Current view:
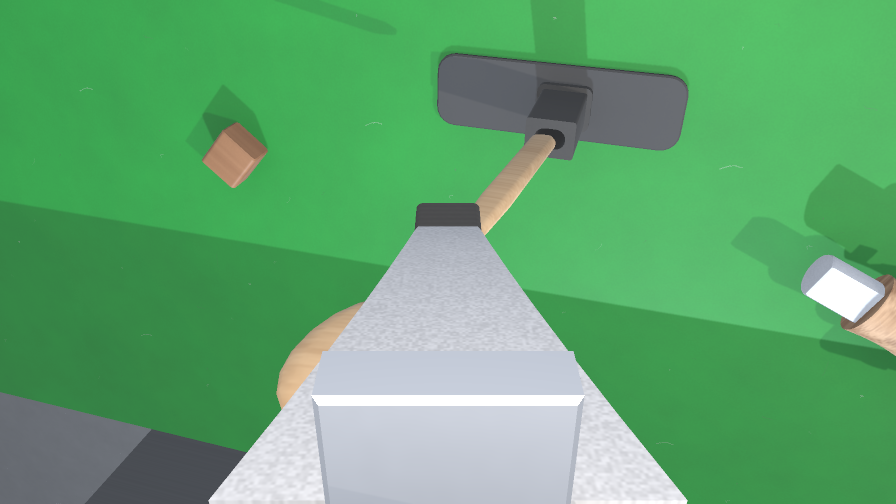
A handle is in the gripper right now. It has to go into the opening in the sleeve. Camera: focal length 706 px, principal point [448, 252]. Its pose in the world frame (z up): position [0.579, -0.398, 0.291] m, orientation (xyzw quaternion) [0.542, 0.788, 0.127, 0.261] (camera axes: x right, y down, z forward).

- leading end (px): [545, 139]
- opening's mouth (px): [549, 139]
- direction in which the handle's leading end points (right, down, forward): [0.35, -0.42, 0.84]
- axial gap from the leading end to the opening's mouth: 23.2 mm
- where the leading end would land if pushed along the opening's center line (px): [555, 116]
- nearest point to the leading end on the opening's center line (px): [539, 162]
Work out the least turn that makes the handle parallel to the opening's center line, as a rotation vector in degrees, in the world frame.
[-5, 2, 0]
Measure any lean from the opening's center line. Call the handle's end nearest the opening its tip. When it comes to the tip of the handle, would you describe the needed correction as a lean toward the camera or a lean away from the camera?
Toward
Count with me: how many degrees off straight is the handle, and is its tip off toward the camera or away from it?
2 degrees, away from the camera.
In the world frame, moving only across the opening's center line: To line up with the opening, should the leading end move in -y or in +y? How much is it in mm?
+y, 1.0 mm
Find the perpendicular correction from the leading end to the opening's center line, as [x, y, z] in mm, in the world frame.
[8.8, 1.0, 0.0]
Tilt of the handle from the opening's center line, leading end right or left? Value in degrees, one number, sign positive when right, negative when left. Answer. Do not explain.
5
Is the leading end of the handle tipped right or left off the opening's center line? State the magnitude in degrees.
right, 5°
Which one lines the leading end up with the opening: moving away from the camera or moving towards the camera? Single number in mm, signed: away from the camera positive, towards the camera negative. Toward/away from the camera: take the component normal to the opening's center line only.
8.8
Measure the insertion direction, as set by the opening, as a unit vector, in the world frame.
[0.00, 0.00, -1.00]
